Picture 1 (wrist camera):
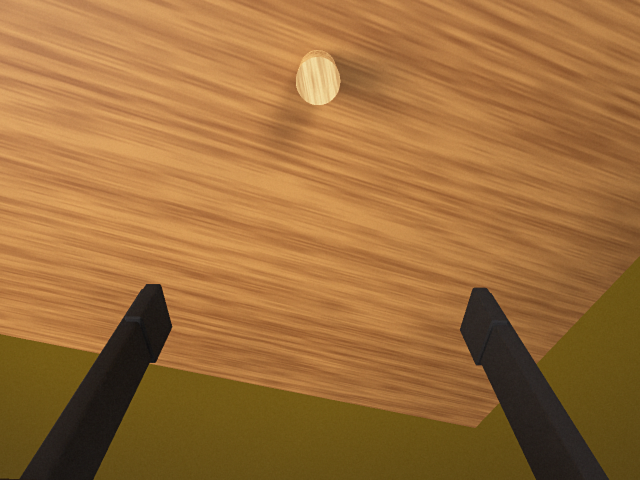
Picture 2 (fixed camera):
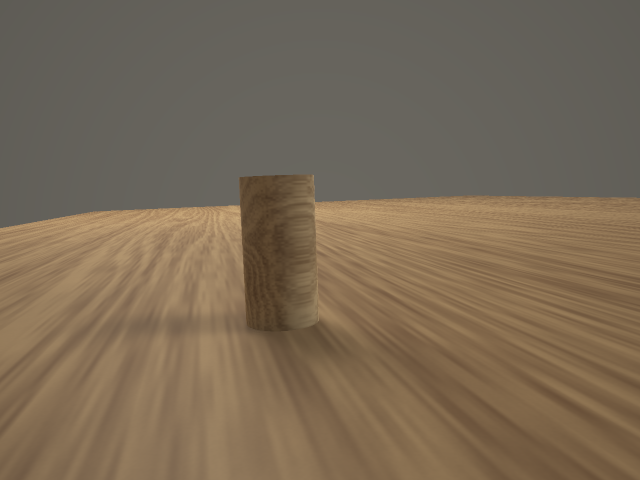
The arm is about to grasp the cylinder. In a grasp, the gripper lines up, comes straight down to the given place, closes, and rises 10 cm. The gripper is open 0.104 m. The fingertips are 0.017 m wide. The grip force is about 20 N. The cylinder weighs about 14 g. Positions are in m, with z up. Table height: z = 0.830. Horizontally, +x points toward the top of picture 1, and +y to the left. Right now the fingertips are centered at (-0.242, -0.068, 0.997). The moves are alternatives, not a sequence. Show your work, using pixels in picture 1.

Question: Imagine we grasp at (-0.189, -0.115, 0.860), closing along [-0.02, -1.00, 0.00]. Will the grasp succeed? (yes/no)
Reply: Open fingertips: (308, 80) and (481, 84)
Their height above the table: 0.030 m
Way in: a finger hits the cylinder at (299, 68).
Answer: no

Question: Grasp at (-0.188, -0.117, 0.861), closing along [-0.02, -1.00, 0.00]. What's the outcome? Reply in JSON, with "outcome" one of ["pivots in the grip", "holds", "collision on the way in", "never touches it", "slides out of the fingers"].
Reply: Open fingertips: (310, 79) and (485, 83)
Their height above the table: 0.031 m
Way in: a finger hits the cylinder at (309, 64).
Answer: {"outcome": "collision on the way in"}

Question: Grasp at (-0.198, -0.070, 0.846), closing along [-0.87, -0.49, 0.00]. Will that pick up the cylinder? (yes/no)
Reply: Open fingertips: (274, 9) and (354, 161)
Their height above the table: 0.016 m
Way in: clear.
The fingers overlap it by 0.032 m from their tips.
Width at the pads: 0.023 m
Once gripped, the pads press on it head-on.
Weight: about 14 g
Center of mass: (317, 75), 0.006 m horizontally from the middle of where it's gripped
The pads can hold that.
Answer: yes
